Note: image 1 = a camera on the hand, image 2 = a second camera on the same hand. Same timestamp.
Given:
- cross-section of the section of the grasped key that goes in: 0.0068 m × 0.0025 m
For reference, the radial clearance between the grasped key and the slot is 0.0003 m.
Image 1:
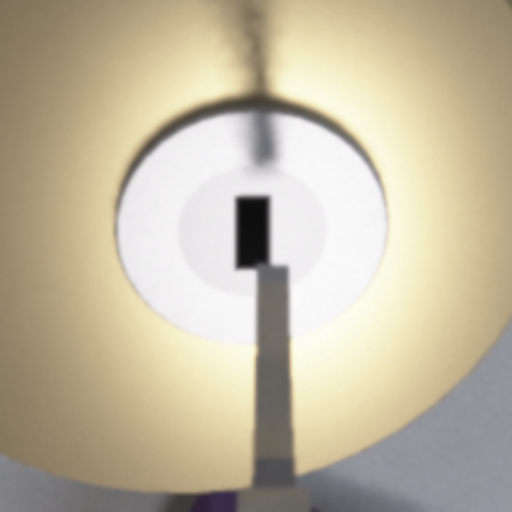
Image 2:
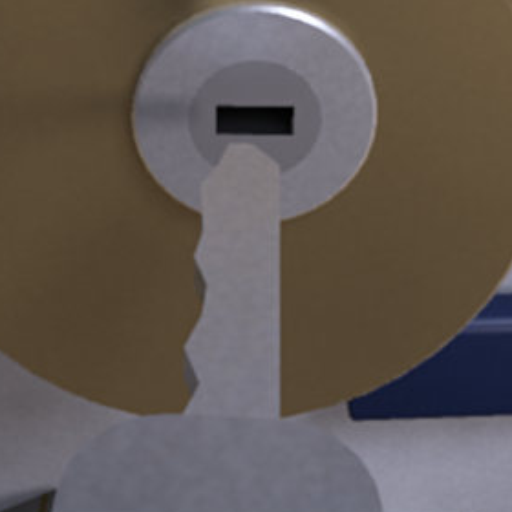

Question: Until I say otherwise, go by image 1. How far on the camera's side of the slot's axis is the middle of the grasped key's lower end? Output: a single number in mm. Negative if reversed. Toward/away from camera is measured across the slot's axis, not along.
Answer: 1.6
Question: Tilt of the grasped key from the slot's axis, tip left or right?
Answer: Right
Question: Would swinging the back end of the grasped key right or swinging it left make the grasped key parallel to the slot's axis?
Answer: Right
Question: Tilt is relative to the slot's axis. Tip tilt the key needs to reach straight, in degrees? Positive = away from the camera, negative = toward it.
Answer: -3.3°
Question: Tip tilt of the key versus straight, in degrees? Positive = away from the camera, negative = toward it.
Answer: +3.3°
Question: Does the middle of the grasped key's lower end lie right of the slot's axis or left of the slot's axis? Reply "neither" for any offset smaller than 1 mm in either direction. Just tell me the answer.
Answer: Right
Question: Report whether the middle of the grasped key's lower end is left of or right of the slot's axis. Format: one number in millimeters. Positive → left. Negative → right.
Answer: -1.5
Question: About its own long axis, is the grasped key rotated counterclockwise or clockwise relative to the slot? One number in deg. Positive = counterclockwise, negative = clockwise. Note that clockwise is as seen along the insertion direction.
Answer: 0.0
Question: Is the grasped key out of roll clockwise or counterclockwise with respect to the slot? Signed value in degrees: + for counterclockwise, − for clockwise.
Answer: 0.0
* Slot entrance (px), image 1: (252, 232)
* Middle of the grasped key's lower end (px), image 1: (272, 276)
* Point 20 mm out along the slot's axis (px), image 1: (257, 393)
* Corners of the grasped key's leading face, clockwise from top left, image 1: (256, 264), (289, 264), (289, 287), (256, 287)
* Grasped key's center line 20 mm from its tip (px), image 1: (273, 451)
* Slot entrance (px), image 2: (254, 120)
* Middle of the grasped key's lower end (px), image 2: (240, 156)
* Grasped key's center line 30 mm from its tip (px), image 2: (223, 437)
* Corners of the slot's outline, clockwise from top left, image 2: (216, 105), (294, 106), (293, 135), (215, 134)
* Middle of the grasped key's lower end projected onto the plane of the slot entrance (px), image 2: (238, 106)
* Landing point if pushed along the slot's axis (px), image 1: (269, 216)
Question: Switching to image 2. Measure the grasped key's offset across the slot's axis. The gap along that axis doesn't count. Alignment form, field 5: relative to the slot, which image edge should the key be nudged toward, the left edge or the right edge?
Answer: Right edge
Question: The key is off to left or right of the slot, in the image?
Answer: Left
